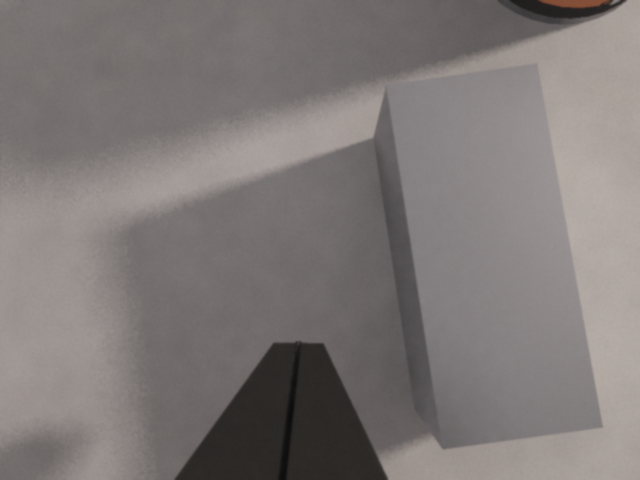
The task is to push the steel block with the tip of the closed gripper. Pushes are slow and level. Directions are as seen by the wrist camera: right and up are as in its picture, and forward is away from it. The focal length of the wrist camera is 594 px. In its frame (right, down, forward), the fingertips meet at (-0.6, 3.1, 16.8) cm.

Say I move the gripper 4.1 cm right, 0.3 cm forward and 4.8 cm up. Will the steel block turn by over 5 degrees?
Yes

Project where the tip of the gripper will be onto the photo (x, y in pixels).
(439, 182)

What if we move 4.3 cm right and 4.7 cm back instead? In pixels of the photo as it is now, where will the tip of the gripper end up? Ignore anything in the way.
(501, 392)

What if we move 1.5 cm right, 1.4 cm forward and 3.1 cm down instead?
(349, 443)

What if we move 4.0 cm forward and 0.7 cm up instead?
(303, 310)

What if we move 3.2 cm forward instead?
(302, 332)

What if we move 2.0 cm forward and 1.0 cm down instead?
(301, 370)
